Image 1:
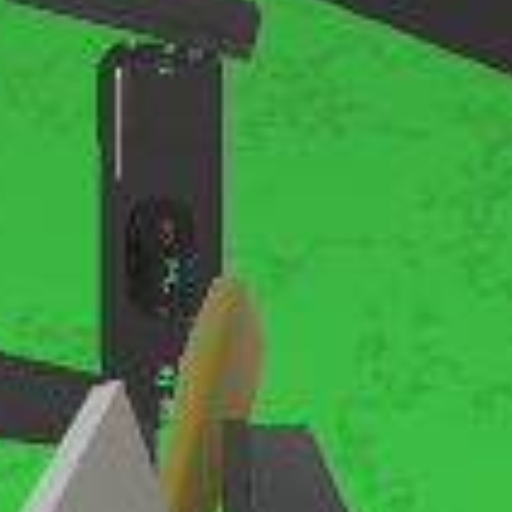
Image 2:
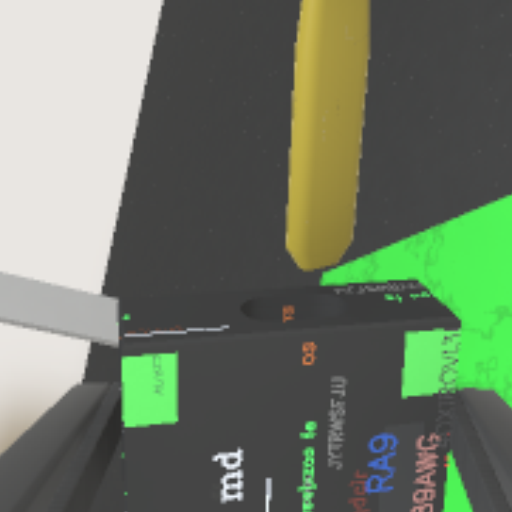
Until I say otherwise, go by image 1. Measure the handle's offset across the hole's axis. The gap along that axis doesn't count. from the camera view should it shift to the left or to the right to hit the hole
to the left
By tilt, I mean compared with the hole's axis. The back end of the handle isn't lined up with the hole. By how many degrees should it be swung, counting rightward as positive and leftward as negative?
+6°
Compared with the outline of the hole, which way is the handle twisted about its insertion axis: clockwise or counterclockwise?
It's twisted counterclockwise.
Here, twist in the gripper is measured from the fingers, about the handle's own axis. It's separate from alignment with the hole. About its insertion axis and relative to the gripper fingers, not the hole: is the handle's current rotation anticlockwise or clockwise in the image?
anticlockwise
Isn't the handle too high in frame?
No
